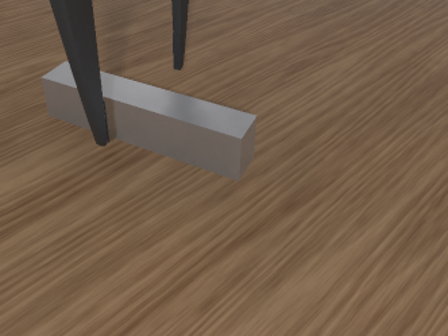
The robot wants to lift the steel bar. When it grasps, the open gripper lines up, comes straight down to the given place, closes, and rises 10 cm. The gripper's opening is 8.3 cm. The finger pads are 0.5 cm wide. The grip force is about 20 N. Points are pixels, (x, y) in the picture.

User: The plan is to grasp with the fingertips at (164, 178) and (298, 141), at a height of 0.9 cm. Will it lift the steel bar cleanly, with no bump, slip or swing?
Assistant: No.
